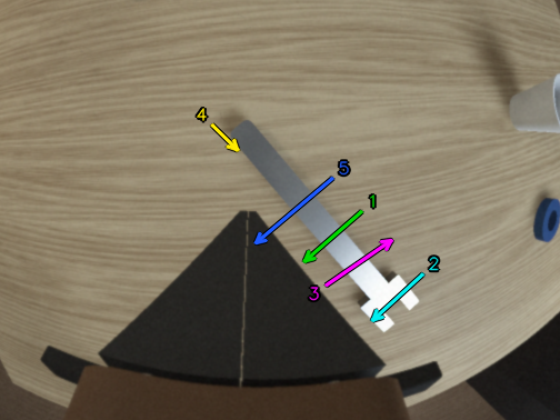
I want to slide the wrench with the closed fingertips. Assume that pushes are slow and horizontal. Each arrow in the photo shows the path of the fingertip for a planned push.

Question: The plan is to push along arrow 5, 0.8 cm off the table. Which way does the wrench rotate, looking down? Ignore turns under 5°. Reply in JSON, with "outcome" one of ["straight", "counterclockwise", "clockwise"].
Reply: {"outcome": "counterclockwise"}
